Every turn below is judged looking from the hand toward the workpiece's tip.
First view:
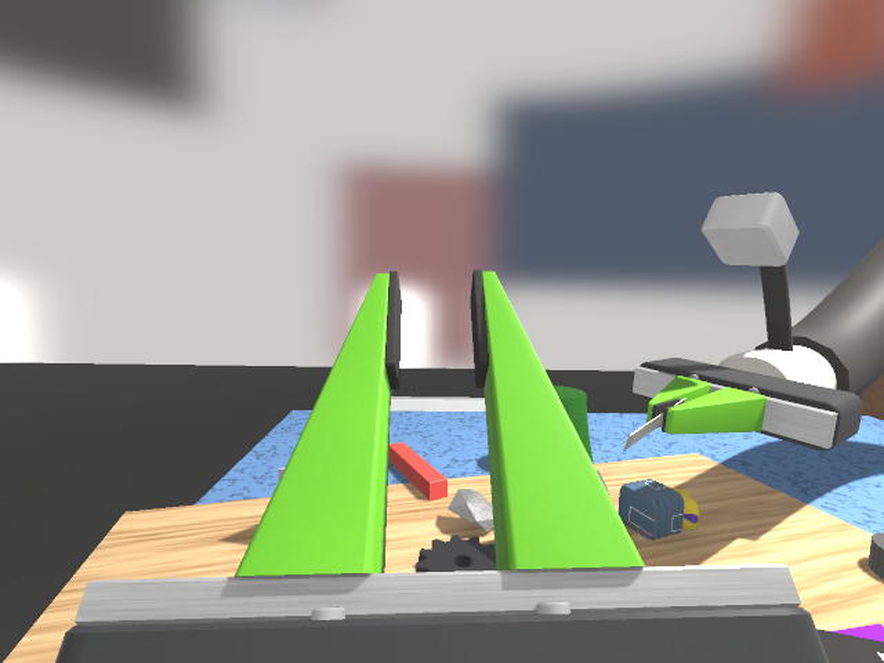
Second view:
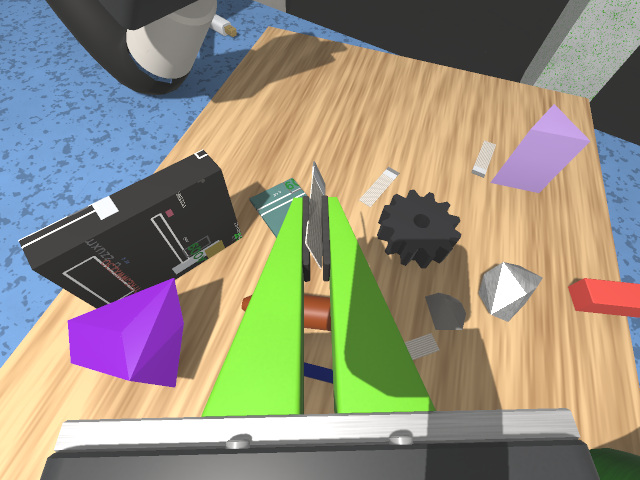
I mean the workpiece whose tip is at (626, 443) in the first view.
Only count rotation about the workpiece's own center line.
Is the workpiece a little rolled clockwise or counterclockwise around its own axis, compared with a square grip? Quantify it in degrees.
counterclockwise, 22.1°
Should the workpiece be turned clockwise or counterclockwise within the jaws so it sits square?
clockwise
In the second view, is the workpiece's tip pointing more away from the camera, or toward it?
away
